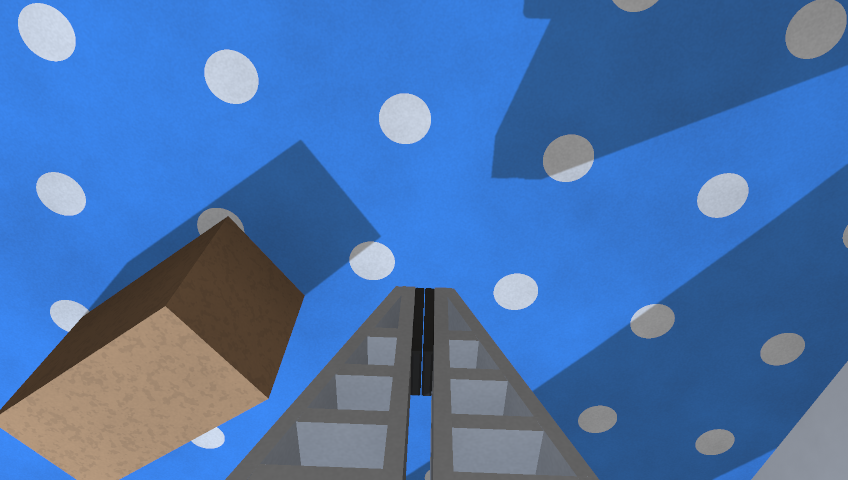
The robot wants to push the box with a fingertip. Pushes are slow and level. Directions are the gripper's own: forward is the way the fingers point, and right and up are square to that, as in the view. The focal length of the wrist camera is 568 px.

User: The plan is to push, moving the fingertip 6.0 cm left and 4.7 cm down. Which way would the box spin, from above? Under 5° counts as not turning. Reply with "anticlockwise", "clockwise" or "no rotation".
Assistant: clockwise
